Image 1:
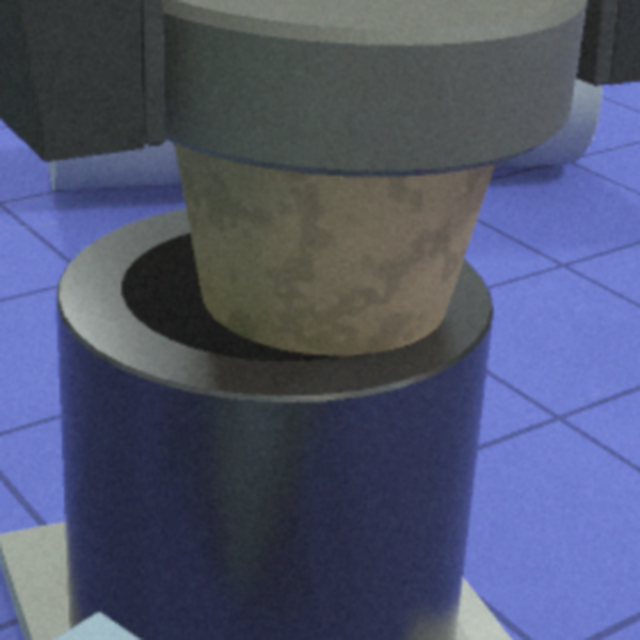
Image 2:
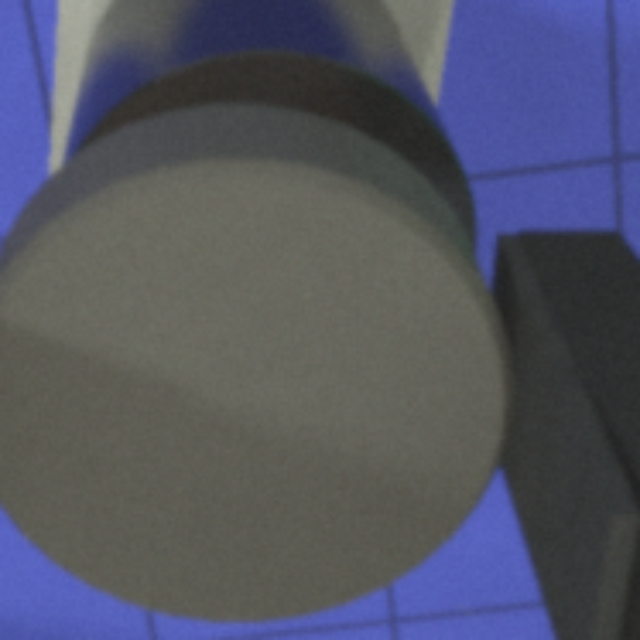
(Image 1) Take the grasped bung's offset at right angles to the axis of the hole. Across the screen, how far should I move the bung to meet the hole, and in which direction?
5.2 mm to the left
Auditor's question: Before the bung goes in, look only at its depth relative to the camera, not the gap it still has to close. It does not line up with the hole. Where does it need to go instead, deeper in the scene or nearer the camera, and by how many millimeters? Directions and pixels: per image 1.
Deeper in the scene, 2.5 mm
